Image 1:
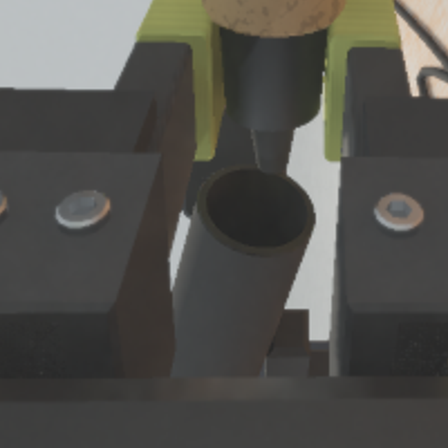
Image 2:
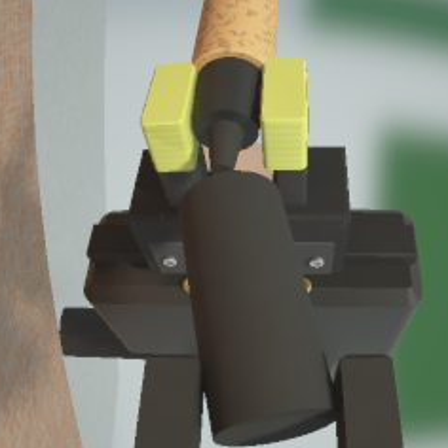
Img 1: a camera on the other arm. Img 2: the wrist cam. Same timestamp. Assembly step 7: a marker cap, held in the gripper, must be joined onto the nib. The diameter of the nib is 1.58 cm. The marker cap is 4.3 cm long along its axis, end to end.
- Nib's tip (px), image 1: [272, 164]
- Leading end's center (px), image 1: [257, 206]
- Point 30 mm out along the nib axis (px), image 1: [270, 313]
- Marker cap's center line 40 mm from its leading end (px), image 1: [207, 362]
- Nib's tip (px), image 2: [221, 171]
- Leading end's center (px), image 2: [229, 204]
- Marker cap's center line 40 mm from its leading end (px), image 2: [272, 408]
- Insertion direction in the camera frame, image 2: [0.04, -0.91, 0.41]
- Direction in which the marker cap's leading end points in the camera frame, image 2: [-0.20, -0.84, 0.51]
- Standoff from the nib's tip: 8.8 mm
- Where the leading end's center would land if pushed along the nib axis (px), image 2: [232, 167]
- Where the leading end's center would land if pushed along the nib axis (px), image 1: [257, 159]
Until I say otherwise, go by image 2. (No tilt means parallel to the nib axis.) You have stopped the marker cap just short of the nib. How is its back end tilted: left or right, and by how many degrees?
Right, 12°
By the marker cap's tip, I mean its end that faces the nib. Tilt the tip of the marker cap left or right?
Right
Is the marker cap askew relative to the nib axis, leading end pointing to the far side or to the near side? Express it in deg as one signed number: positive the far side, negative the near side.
+9
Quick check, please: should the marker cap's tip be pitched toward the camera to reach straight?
Yes
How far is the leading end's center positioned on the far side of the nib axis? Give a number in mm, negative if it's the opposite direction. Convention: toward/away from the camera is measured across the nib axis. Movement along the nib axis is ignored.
-1.6
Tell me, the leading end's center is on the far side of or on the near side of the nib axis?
Near side
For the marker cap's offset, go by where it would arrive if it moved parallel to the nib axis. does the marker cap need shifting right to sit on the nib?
no
